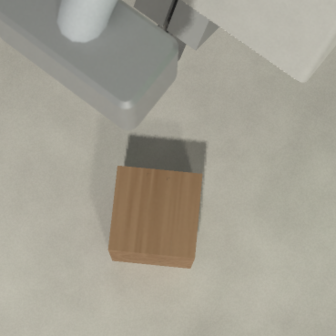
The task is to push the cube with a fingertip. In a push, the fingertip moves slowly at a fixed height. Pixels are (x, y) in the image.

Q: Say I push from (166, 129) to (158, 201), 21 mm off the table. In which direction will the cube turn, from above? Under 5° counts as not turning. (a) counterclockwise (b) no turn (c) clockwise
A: b
